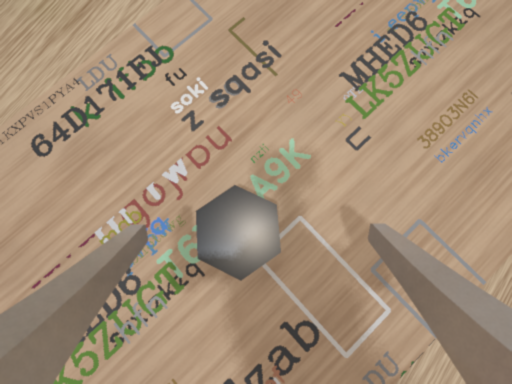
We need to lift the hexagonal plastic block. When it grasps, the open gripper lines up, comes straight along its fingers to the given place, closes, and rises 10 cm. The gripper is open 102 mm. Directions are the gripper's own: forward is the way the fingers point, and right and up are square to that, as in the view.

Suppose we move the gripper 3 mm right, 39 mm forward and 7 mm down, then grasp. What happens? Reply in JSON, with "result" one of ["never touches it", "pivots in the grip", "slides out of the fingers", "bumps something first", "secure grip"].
{"result": "never touches it"}

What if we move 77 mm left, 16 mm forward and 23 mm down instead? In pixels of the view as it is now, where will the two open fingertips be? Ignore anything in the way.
(27, 255) and (211, 254)

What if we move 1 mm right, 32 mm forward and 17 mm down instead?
(174, 230) and (343, 229)

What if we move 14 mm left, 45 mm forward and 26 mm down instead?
(160, 232) and (313, 232)

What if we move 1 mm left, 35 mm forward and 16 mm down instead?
(172, 225) and (339, 224)
